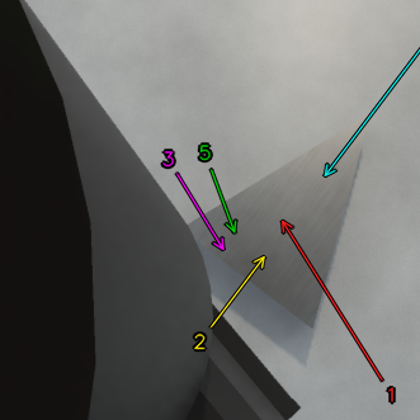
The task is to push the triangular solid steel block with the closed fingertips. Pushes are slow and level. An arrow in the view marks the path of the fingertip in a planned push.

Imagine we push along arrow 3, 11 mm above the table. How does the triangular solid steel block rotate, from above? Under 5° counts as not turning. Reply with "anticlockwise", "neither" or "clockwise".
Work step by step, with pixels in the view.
The push goes from (177, 173) to (223, 249).
In the view, it goes mostly down.
The center of mass is at (288, 224).
The push's line passes left of the center of mass.
Pushing down, left of the center of mass, turns it counterclockwise.
Answer: anticlockwise
